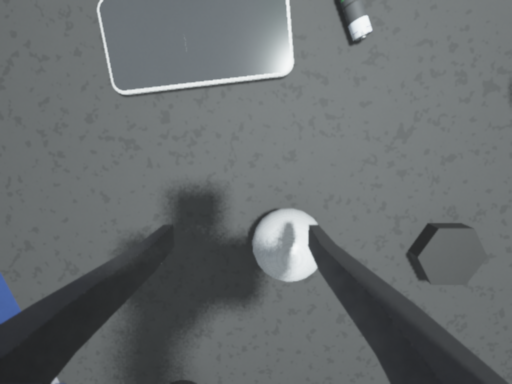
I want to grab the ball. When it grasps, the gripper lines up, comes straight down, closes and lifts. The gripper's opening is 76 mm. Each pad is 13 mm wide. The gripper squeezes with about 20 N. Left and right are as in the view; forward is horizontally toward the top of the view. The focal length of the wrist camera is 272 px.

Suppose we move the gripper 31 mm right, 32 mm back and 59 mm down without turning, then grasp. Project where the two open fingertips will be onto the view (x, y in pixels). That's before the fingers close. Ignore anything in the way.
(237, 247) and (332, 247)

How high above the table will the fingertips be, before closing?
30 mm

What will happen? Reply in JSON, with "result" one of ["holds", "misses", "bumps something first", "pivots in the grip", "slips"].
{"result": "holds"}
